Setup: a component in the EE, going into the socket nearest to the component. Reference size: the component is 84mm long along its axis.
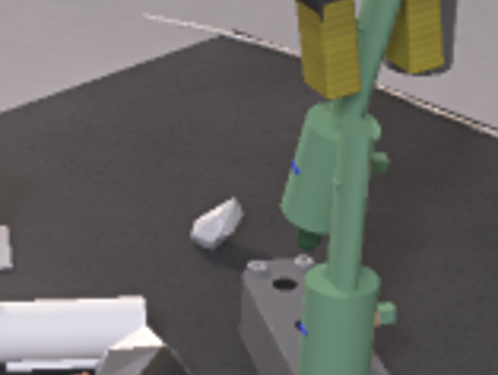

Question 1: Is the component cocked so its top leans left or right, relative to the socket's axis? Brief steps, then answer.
Bottom at (305,245)
50 mm back along its center line: (353,91)
If it were straight, that would be at (318,74)
The difference has a component of 36.1 px right
At about 3.84 px/mm, that's 36.1 / 3.84 = 9.4 mm
Its top leans asin(9.4 / 50) = 11° that way, so its bottom points left
=> right

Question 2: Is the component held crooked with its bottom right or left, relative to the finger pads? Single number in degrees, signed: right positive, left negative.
-15

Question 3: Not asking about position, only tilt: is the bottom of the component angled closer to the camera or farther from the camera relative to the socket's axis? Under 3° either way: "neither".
farther
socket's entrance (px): (308,325)
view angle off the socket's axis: 60°
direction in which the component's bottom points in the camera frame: [-0.16, 0.67, 0.72]
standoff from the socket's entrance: 26.1 mm
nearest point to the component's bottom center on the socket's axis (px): (314,245)
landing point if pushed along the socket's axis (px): (299,325)
